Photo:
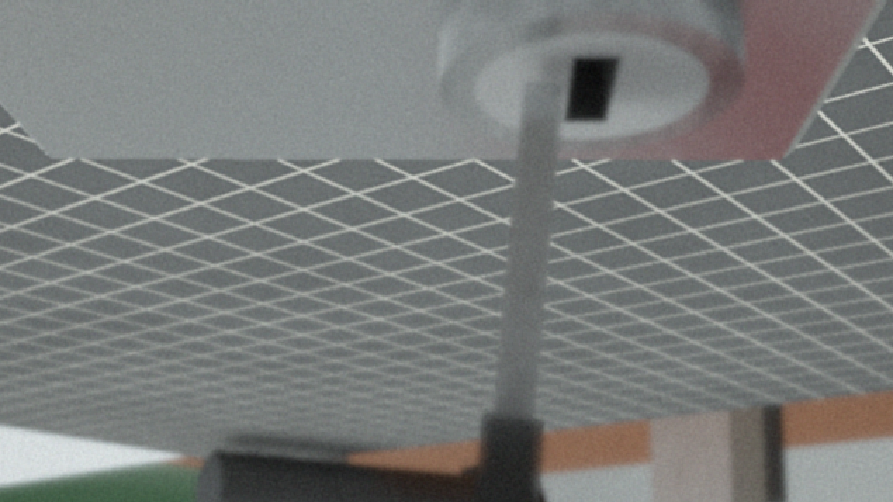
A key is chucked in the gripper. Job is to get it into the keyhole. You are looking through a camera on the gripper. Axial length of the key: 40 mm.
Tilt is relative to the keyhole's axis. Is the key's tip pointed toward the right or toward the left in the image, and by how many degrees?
Toward the right, 6°
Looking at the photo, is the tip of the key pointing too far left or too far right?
It's pointing too far right.
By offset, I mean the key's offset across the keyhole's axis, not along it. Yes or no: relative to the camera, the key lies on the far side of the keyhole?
No
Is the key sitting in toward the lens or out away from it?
in
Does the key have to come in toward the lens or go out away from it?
out
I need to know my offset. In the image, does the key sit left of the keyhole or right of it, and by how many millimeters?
Left of it, 3 mm
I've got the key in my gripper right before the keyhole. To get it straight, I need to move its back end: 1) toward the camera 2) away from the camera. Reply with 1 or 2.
1
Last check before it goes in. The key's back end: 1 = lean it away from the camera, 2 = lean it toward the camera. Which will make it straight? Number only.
2
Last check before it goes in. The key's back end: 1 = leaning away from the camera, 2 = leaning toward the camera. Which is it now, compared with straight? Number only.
1
